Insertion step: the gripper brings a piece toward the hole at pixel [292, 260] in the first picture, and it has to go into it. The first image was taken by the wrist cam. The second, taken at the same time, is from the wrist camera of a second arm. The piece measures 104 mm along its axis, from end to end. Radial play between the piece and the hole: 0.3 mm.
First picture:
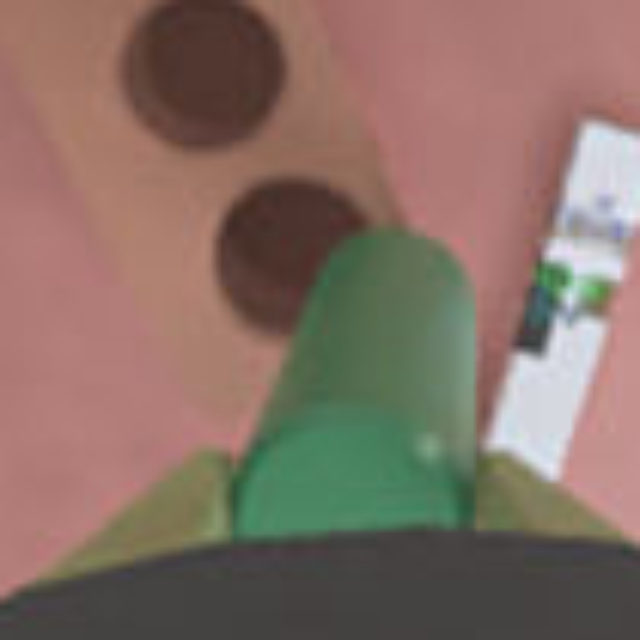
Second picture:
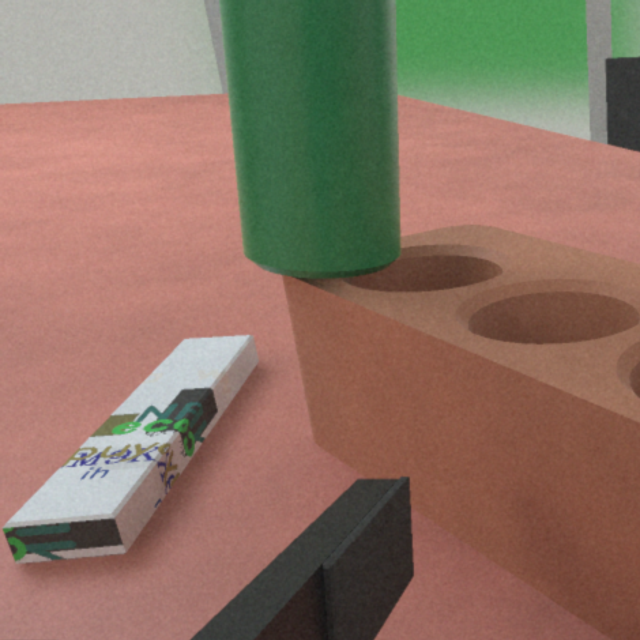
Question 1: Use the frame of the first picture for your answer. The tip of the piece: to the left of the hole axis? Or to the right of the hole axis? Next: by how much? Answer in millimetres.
19.2 mm right
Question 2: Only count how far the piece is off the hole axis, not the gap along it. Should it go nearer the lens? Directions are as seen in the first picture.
Yes
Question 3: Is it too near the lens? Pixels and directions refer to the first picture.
No
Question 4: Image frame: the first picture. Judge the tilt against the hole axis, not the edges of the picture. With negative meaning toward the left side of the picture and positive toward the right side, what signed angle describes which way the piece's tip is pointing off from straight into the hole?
+6°
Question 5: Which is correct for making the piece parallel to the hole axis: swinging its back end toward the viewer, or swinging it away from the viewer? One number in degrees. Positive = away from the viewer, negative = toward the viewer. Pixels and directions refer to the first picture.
1
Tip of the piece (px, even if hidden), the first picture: (394, 302)
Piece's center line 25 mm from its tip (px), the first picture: (386, 339)
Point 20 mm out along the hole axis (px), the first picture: (289, 288)
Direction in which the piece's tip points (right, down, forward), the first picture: [0.08, -0.38, 0.92]
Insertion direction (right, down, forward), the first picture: [-0.02, -0.40, 0.92]
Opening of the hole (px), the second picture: (427, 266)
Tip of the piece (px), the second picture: (325, 260)
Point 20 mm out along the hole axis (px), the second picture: (416, 169)
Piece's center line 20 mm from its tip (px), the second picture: (319, 162)
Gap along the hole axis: 1.5 mm
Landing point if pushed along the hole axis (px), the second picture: (326, 267)
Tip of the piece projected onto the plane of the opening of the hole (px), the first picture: (394, 300)
